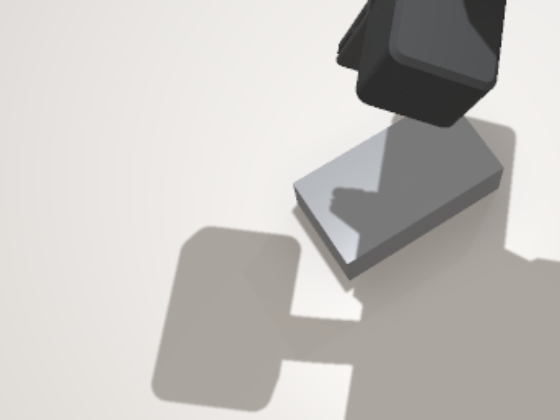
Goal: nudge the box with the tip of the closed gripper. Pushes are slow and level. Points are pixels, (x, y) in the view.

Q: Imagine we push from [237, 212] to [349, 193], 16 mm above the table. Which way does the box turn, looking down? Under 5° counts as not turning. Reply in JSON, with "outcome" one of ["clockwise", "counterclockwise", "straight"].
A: {"outcome": "straight"}

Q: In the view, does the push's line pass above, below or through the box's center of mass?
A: Through it

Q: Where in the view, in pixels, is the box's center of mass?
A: [398, 185]
